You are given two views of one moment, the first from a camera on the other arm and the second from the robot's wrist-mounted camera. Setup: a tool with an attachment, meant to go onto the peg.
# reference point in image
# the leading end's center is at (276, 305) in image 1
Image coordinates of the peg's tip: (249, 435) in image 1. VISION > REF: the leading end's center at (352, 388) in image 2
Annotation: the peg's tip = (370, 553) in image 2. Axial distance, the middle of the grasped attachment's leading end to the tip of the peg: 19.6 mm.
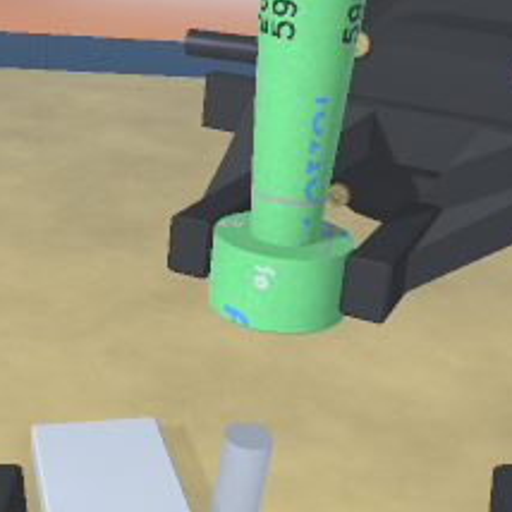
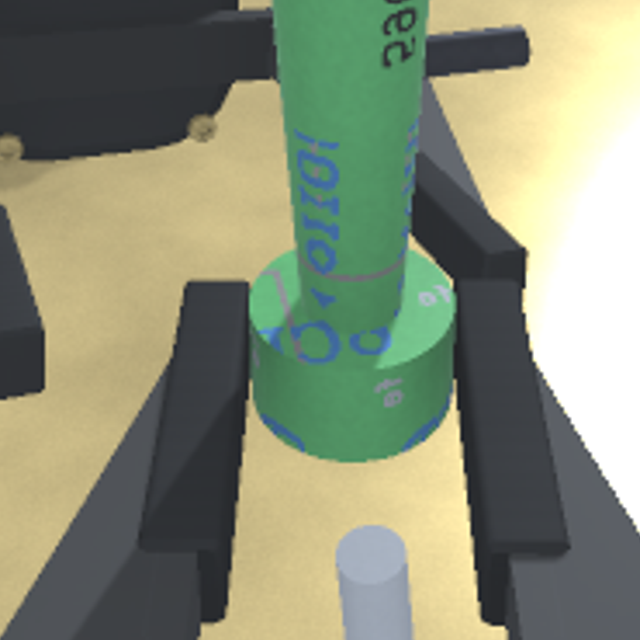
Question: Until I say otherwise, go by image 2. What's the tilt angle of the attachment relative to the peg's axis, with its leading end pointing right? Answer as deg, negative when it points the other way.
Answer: -4.5

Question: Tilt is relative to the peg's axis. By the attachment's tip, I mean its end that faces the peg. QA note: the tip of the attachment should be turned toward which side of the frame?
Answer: Right

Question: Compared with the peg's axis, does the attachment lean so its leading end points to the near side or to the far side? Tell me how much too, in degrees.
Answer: Far side, 0.4°

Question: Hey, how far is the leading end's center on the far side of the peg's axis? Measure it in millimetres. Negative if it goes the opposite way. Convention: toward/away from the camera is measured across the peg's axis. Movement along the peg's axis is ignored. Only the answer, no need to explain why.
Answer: 0.1

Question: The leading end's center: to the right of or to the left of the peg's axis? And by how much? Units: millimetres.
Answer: Left, 0.2 mm

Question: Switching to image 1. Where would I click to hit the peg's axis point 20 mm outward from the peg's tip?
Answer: (275, 301)

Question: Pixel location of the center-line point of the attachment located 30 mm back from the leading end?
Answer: (303, 75)

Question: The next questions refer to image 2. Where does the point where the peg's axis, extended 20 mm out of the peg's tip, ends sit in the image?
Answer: (353, 385)

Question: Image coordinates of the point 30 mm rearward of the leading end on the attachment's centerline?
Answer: (350, 90)

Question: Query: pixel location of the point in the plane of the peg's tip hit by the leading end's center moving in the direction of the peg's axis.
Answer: (368, 553)

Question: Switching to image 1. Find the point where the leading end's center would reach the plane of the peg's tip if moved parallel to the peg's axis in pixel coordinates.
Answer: (250, 436)

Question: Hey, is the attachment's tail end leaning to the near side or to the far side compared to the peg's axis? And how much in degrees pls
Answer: Far side, 1.3°
